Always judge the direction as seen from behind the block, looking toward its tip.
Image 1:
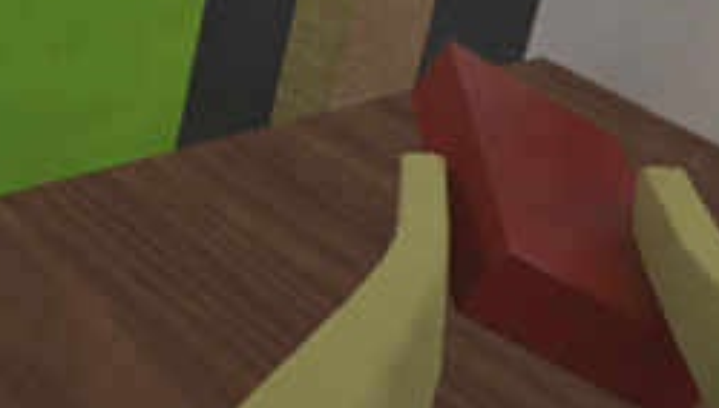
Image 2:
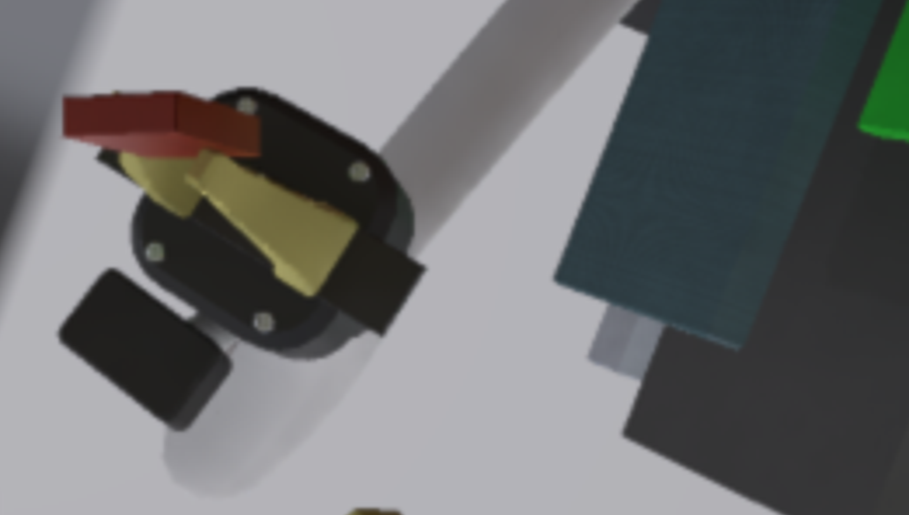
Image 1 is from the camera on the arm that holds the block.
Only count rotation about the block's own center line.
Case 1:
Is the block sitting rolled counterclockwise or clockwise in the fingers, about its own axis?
clockwise
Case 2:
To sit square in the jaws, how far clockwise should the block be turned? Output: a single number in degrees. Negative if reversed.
-31
